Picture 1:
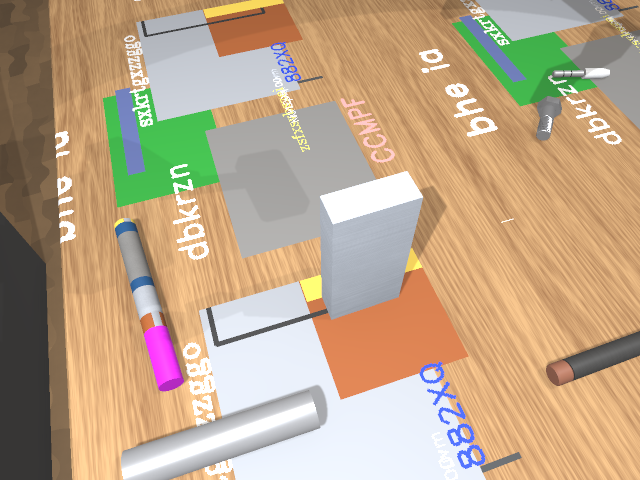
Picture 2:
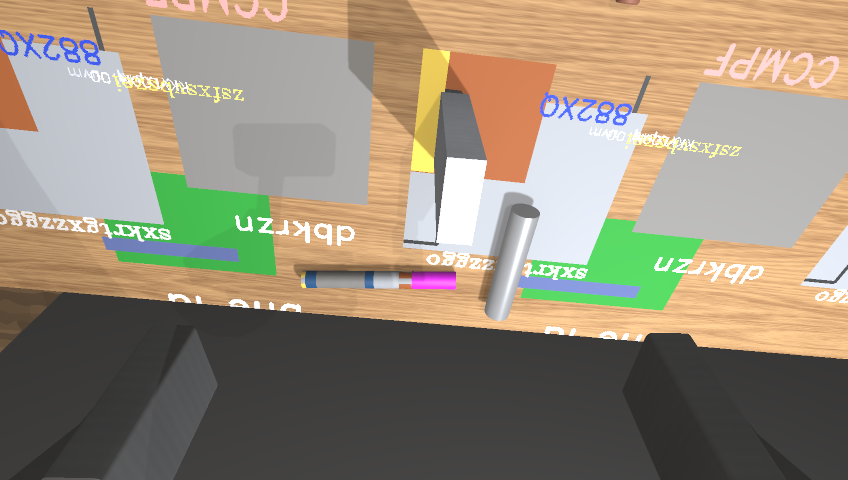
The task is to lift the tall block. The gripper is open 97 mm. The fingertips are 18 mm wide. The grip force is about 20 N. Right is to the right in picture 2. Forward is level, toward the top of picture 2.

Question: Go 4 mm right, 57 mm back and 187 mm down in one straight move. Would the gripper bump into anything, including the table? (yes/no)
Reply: no
